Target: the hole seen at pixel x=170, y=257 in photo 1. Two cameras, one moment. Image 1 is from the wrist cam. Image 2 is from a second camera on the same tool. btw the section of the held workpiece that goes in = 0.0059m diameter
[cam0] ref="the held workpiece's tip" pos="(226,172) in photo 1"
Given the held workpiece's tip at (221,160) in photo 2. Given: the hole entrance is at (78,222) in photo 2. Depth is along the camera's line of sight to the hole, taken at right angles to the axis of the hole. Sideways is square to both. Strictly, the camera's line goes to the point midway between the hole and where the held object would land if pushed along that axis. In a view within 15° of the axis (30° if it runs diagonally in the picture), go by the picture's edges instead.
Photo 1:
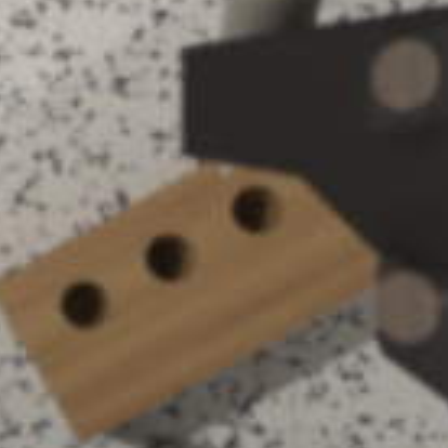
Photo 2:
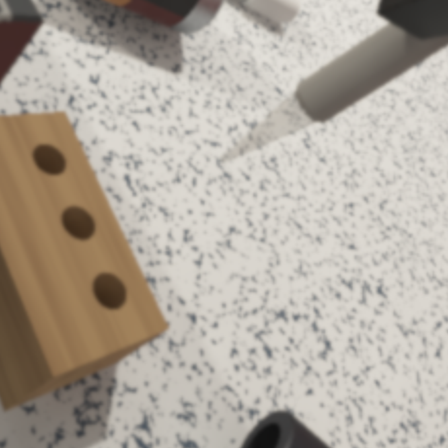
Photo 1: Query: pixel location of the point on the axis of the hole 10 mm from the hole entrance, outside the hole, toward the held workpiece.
(183,257)
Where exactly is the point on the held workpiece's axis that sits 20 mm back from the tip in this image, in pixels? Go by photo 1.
(243,108)
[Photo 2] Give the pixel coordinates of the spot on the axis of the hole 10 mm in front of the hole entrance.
(106,196)
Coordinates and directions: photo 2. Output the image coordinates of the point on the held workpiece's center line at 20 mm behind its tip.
(323,95)
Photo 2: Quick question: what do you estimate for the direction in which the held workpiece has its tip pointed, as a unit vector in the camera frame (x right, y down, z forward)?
[-0.76, 0.52, 0.39]
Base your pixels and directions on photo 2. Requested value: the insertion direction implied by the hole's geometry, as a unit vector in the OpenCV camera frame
[-0.58, 0.55, 0.61]
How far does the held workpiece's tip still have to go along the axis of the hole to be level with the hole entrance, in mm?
30.7 mm
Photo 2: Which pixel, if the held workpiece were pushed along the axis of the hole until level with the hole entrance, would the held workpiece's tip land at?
(123,244)
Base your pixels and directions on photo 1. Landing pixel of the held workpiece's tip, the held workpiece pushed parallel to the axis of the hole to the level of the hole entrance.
(179,190)
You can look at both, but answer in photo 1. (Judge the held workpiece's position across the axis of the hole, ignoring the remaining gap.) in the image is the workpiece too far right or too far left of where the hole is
too far right
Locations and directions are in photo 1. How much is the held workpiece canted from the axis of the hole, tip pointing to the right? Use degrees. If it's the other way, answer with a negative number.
6.4
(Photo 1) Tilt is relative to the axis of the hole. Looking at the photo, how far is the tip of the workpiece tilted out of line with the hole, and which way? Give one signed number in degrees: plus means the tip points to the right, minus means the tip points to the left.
6.4°
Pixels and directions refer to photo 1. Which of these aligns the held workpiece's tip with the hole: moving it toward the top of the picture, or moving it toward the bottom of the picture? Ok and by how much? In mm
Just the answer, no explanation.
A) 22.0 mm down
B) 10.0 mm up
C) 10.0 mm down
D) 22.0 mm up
C
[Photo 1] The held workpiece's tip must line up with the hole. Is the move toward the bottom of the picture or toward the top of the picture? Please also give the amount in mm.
Down, 10.0 mm
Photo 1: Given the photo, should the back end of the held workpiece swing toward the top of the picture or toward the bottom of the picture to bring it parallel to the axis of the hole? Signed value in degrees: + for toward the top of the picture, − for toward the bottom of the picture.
-15.2
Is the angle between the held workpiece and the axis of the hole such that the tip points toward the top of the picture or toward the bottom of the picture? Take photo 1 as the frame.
Down
